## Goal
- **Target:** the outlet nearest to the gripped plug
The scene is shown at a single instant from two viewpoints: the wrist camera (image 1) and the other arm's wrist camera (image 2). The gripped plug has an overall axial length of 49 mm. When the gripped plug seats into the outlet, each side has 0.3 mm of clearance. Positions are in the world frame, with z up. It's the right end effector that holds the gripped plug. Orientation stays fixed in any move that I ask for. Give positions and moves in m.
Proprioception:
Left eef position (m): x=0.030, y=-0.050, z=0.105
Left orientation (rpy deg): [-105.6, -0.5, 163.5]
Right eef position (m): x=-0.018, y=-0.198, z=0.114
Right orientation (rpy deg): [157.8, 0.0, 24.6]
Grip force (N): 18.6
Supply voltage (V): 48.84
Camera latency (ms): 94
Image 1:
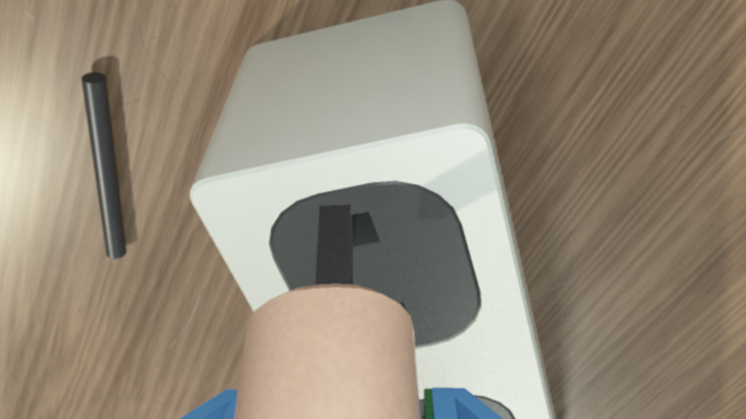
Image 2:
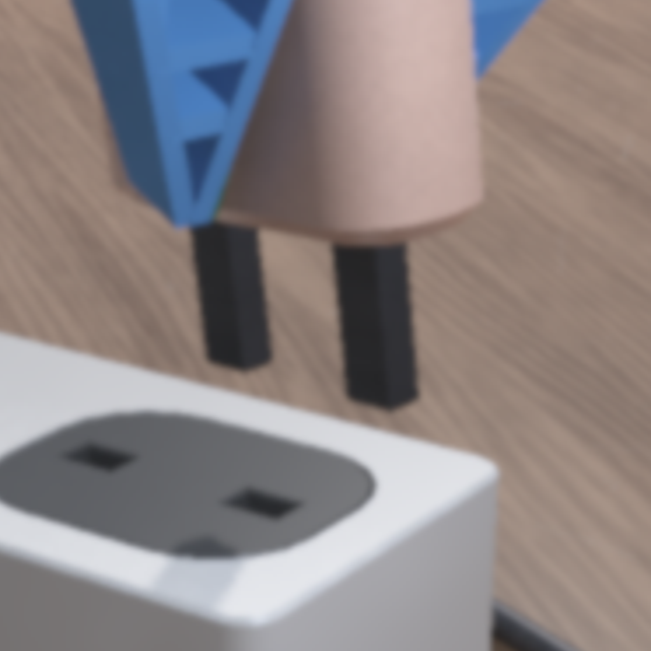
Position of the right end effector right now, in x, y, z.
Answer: x=-0.018, y=-0.198, z=0.114
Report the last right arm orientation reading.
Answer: [157.8, 0.0, 24.6]
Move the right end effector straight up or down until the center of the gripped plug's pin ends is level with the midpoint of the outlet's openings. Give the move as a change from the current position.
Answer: x=0.000, y=0.000, z=-0.014
